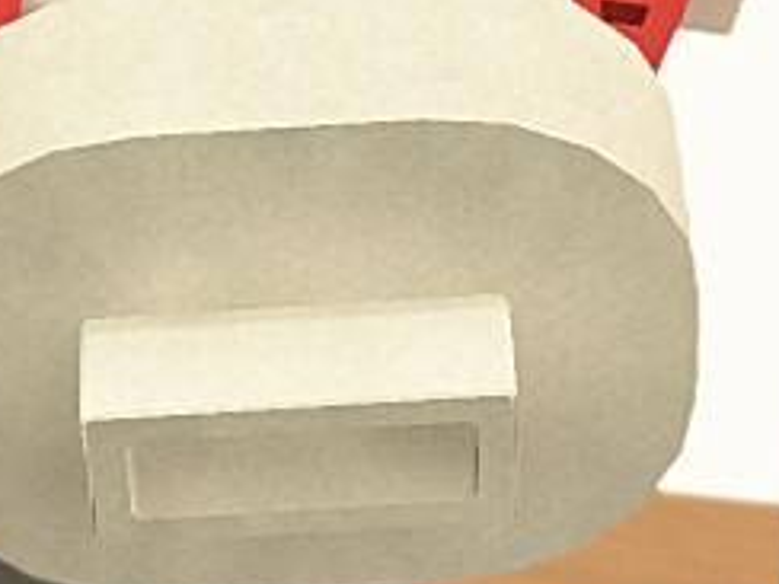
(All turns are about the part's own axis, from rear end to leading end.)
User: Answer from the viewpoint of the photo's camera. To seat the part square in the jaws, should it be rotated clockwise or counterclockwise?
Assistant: clockwise
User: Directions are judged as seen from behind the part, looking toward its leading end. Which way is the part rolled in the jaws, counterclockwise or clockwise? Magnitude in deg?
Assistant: clockwise, 15°
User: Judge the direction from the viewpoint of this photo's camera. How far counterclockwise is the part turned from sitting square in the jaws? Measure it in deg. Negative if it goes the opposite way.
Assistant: 15
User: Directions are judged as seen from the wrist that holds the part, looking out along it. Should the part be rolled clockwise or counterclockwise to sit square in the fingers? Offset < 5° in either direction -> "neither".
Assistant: counterclockwise
